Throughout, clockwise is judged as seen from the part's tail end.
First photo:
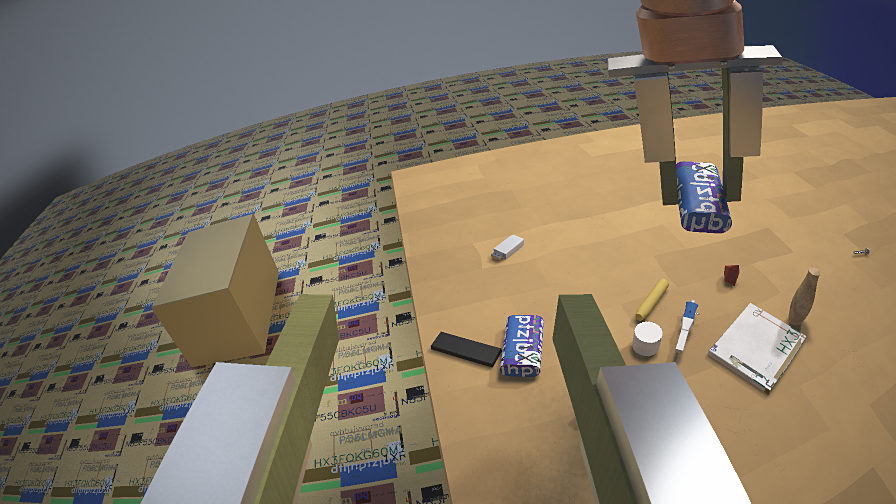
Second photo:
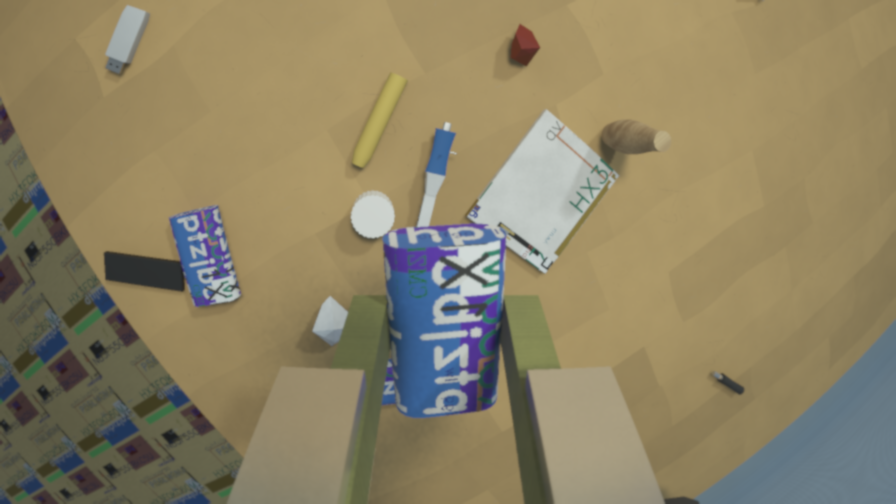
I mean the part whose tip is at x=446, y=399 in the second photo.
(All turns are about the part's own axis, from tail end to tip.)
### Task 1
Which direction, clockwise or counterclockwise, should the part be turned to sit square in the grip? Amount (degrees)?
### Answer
Clockwise, 9°

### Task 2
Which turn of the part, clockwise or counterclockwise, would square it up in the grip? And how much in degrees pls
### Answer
Clockwise, 9°

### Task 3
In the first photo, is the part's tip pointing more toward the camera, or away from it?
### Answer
Toward
